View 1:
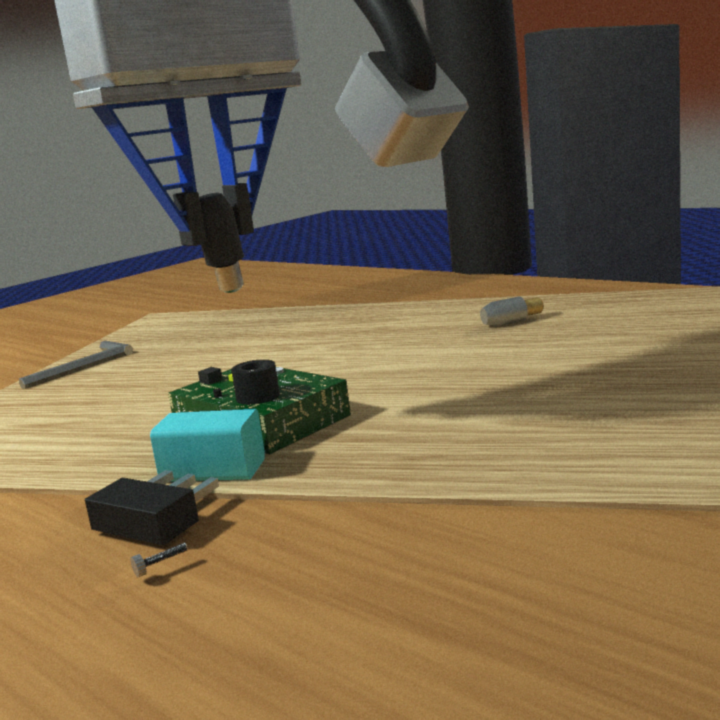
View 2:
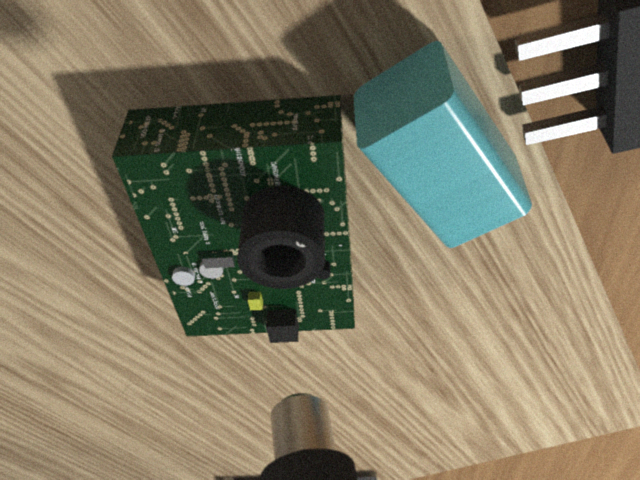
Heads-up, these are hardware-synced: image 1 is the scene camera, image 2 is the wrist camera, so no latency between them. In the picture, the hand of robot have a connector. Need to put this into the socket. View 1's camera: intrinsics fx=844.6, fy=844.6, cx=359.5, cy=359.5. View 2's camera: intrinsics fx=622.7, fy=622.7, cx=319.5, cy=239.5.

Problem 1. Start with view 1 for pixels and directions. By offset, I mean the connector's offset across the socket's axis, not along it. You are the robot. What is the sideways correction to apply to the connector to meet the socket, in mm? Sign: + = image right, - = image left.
+3.7 mm
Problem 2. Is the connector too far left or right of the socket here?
left
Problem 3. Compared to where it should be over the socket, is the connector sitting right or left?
left
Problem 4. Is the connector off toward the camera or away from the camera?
toward the camera
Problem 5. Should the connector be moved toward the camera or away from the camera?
away from the camera
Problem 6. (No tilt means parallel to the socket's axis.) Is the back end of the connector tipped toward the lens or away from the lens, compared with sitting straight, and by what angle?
Toward the lens, 8.0°
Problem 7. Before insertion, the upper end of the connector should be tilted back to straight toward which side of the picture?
Right
